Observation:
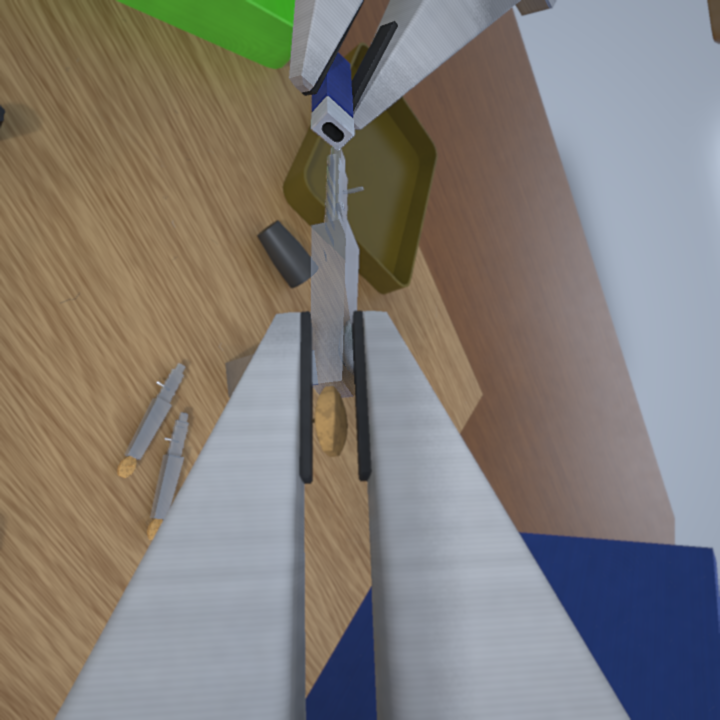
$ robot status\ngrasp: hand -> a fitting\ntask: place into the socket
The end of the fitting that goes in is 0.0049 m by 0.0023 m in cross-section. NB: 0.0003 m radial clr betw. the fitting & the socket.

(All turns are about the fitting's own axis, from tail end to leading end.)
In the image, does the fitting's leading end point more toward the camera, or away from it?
away
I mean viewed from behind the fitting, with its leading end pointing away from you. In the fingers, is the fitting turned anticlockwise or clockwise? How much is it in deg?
anticlockwise, 18 deg
